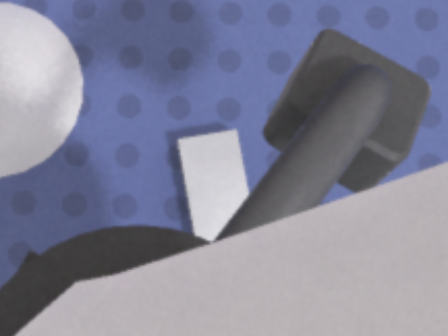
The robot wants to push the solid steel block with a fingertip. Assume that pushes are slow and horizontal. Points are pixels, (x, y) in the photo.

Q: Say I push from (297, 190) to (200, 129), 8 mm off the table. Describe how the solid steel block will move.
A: It slides, and turns counterclockwise by about 35° (seen from above).
